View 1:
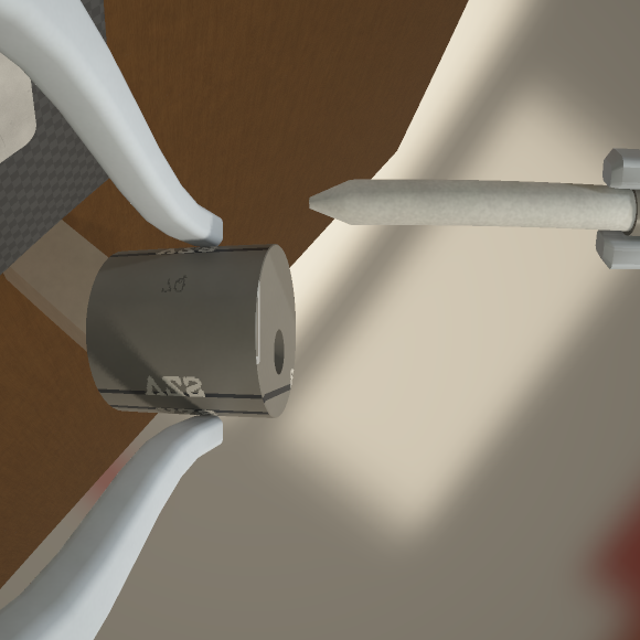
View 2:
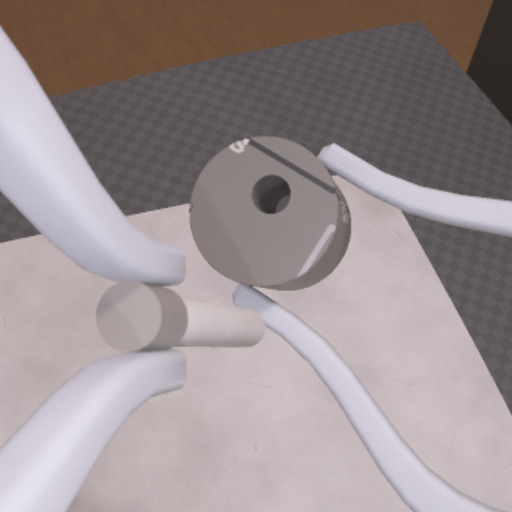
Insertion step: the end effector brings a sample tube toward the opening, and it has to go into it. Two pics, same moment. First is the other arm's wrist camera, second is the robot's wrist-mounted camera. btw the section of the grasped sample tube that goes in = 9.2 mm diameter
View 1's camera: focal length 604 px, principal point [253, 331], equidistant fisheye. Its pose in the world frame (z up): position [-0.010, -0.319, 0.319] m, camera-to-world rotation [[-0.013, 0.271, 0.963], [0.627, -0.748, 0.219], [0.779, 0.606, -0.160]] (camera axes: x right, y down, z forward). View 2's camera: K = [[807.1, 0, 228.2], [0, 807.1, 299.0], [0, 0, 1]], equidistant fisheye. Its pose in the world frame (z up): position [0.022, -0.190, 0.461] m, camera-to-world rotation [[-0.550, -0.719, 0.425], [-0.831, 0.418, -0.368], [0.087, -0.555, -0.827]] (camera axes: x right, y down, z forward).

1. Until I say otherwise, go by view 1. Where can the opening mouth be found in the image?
[279, 351]
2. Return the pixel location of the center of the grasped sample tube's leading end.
[309, 202]
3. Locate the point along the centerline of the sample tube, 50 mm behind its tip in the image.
[553, 205]
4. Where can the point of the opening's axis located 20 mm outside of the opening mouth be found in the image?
[366, 352]
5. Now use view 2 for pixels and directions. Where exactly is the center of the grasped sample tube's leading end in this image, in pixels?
[254, 329]
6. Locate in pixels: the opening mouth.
[271, 194]
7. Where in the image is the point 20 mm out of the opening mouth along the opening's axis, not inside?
[255, 182]
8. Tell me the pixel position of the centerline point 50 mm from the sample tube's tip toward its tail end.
[189, 322]
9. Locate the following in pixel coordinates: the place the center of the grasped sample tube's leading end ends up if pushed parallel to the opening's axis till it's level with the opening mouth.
[263, 328]
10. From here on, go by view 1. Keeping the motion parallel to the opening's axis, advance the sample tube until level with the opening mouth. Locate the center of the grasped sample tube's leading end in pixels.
[260, 205]
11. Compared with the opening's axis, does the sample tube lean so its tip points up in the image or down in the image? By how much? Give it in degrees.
up, 1°
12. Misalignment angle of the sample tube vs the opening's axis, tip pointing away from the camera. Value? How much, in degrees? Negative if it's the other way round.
-3
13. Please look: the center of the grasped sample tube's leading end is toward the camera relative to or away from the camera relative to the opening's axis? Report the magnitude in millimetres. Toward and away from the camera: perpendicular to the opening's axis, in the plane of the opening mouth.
toward, 14.4 mm
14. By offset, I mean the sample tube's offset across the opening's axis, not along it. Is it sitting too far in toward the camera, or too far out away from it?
Too far in toward the camera
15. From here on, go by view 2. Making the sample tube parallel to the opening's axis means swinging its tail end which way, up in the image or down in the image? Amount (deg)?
down, 2°
